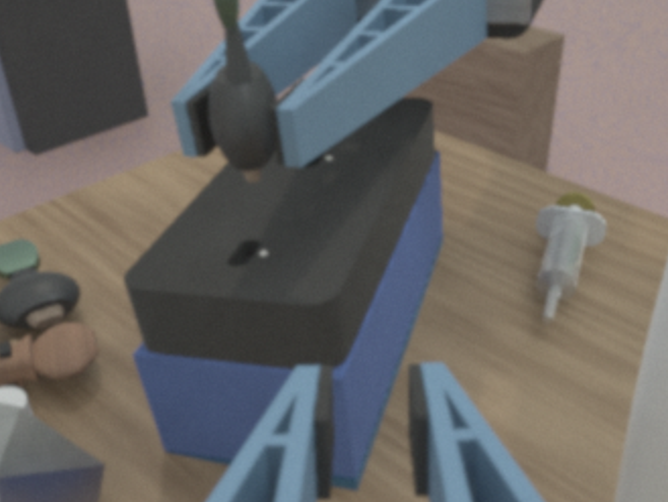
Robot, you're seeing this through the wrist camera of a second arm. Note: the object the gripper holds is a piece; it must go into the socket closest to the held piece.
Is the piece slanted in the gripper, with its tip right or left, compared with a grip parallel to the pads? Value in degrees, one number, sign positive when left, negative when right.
1
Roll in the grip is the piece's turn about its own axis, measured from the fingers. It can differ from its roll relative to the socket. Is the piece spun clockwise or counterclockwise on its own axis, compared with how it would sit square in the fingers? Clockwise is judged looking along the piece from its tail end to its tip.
Counterclockwise
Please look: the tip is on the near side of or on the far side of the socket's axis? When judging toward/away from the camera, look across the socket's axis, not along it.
Near side
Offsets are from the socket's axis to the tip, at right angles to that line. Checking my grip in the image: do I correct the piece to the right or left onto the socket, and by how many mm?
Left, 7 mm
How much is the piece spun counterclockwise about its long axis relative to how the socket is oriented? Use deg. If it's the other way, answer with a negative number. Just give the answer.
22
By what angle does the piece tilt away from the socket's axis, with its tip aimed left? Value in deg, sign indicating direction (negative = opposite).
2
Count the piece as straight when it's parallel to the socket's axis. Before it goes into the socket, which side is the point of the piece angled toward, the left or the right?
It's angled toward the left.
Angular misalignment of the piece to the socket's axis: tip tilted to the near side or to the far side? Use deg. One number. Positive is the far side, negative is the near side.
-2
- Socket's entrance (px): [244, 252]
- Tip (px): [253, 174]
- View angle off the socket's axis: 59 deg
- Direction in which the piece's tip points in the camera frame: [0.04, 0.86, 0.51]
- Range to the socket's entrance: 23.4 cm
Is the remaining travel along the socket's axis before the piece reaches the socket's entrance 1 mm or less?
No
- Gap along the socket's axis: 29 mm
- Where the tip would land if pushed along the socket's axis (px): [270, 264]
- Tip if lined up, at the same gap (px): [226, 164]
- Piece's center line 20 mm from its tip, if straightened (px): [240, 105]
